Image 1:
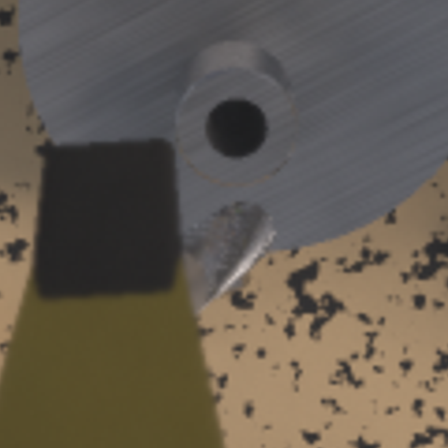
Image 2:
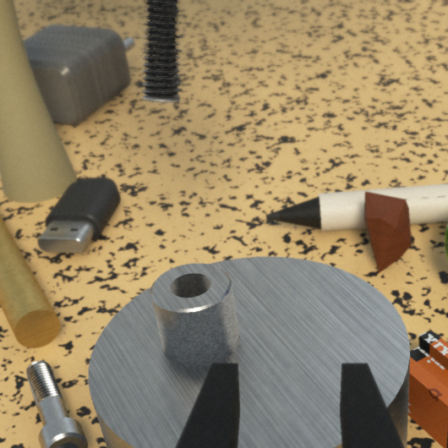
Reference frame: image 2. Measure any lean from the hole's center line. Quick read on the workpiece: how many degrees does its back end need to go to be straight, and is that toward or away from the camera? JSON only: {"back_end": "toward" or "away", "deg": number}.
{"back_end": "toward", "deg": 16.3}
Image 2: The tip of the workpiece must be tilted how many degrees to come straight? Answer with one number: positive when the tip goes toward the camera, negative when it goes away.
-16.3°
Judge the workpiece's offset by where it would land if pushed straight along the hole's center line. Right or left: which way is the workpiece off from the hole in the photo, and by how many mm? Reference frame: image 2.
Right, 0.7 mm
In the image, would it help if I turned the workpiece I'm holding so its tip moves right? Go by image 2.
Yes
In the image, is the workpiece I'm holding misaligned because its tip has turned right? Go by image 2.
No
